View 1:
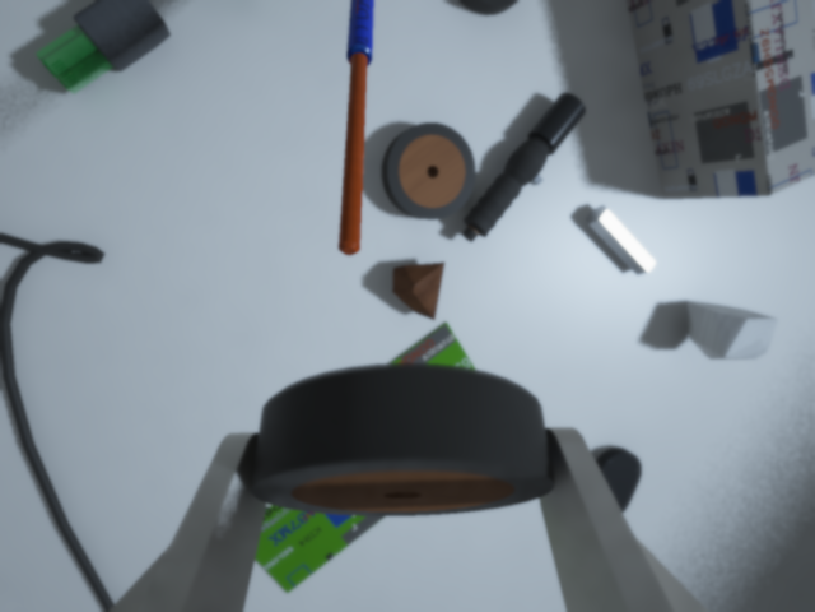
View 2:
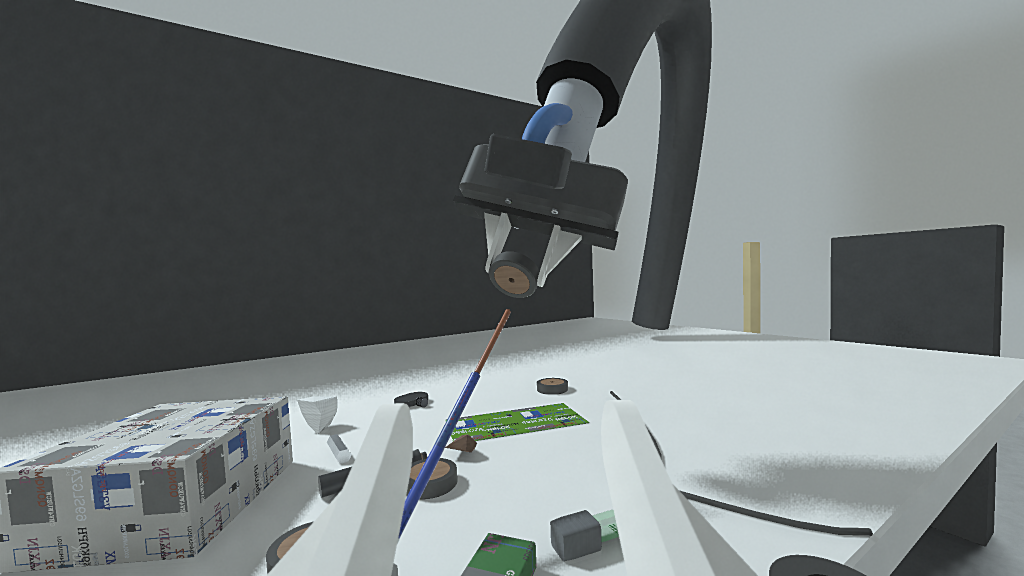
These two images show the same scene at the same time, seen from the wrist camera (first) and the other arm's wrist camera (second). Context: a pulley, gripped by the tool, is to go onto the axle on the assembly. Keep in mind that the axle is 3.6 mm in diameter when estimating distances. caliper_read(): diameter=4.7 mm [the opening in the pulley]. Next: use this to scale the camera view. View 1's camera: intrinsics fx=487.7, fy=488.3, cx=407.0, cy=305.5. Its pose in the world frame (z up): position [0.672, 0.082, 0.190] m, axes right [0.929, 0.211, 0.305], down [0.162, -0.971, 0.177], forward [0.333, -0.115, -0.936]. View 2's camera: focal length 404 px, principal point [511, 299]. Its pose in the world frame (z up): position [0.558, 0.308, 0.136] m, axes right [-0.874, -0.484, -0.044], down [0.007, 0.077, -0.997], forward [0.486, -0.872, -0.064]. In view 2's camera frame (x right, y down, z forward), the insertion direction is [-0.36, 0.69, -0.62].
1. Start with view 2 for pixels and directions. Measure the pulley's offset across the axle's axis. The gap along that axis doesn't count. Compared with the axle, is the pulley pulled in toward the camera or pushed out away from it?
Pushed out

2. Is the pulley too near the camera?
No
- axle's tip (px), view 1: [349, 251]
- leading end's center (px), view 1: [402, 416]
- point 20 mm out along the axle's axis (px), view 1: [342, 367]
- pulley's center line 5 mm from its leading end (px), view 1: [402, 454]
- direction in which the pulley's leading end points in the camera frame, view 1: [-0.02, -0.86, 0.51]
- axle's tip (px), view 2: [508, 310]
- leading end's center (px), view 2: [511, 280]
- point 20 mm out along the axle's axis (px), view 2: [519, 289]
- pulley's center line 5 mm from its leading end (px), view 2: [514, 275]
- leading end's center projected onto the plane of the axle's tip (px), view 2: [497, 307]
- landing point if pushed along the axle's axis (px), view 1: [400, 252]

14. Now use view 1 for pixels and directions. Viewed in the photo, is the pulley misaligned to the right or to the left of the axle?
Right
